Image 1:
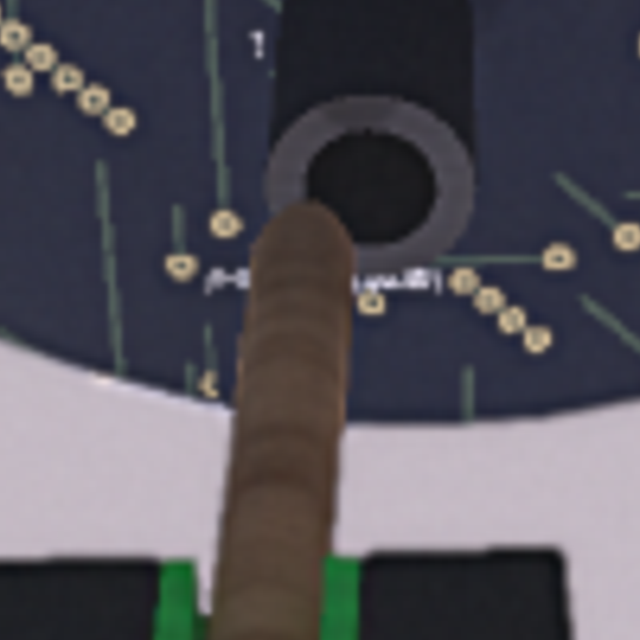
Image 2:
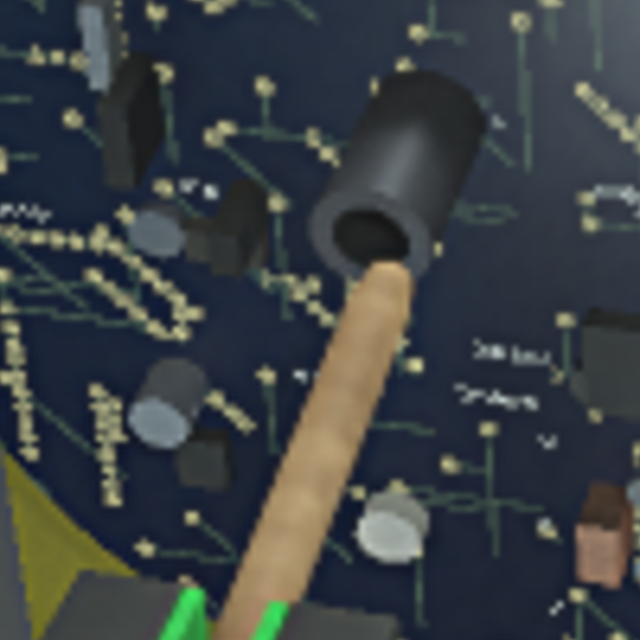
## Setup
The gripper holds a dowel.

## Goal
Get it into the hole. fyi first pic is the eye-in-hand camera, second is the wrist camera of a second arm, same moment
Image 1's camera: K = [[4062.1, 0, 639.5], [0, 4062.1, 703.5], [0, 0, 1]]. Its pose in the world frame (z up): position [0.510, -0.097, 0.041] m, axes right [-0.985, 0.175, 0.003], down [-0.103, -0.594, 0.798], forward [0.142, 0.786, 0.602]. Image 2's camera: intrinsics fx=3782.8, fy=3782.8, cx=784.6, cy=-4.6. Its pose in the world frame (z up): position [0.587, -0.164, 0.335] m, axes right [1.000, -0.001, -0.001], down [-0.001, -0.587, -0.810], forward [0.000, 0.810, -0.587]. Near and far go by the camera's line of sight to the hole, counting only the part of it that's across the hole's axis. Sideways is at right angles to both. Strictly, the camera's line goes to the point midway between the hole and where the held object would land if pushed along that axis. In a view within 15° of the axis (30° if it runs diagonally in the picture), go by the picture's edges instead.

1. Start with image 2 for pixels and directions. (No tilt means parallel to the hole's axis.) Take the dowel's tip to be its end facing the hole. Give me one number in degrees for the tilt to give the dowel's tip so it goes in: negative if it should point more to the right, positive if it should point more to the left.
-2.5°
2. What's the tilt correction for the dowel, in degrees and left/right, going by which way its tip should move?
2.5° right
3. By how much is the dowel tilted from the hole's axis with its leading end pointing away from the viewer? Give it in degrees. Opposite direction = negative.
-5.6
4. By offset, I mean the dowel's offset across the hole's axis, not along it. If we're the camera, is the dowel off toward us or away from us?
toward us
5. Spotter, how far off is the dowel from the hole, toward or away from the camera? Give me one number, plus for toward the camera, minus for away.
+1 mm
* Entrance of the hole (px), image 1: (370, 188)
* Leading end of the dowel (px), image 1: (306, 234)
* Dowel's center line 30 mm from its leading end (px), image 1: (277, 532)
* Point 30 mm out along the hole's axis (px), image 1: (356, 538)
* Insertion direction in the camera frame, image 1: [-0.03, -0.60, 0.80]
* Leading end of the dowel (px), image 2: (390, 277)
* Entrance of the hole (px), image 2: (370, 239)
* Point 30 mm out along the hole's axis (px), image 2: (251, 491)
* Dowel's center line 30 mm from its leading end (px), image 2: (277, 566)
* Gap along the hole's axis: 4 mm
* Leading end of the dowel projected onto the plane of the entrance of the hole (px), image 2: (406, 243)
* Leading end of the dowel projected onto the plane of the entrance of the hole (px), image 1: (309, 189)
